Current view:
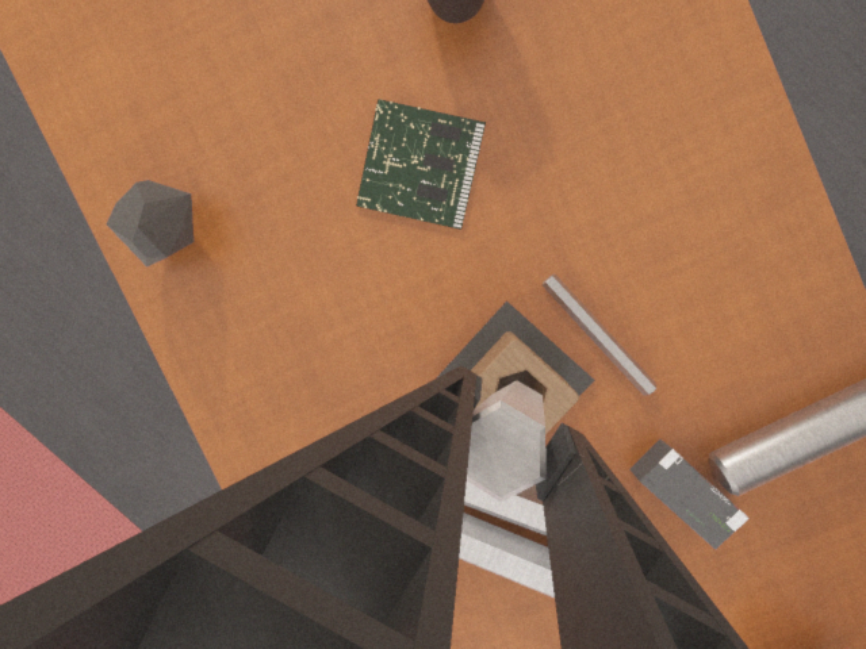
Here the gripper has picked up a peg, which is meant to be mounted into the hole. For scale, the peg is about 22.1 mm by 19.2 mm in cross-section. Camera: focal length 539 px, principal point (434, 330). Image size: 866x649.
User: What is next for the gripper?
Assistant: Tilt the peg's back end 8° right and 8° down in the image, pivoting on its leading end. Turn it 13° clockwise, as seen from its back end. Shift the peg 2.5 mm right and 1.9 mm up in the image. Then push it straight in.
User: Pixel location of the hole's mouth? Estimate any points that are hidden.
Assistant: (520, 397)
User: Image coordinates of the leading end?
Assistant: (517, 408)
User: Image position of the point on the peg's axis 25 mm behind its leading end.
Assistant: (514, 416)
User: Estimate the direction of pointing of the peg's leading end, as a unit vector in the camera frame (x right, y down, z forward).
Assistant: [0.19, 0.04, 0.98]
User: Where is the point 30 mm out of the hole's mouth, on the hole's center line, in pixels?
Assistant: (528, 416)
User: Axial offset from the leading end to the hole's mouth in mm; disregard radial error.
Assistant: Can't tell exactly when looking along the axis: probably 3 to 27 mm. A look from the side would help.
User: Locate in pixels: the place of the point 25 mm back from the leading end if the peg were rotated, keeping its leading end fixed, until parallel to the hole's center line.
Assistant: (523, 426)
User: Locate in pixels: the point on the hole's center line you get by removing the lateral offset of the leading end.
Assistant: (523, 404)
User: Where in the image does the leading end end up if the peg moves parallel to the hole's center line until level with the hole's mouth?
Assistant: (514, 401)
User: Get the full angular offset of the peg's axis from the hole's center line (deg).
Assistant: 11
